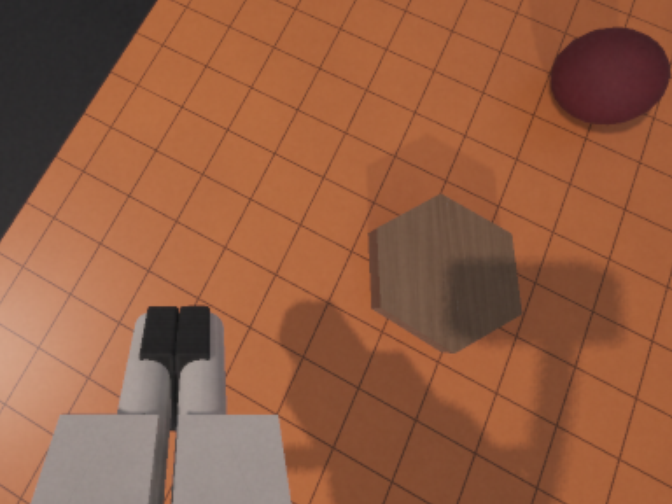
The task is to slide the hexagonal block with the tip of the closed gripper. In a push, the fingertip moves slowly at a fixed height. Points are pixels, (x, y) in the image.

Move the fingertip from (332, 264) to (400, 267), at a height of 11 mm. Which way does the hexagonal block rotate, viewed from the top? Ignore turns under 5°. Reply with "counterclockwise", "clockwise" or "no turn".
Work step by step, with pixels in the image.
In the image, it goes mostly right.
The center of mass is at (440, 271).
The push's line passes through the center of mass.
Pushing right, through the center of mass, slides it with almost no turn.
Answer: no turn
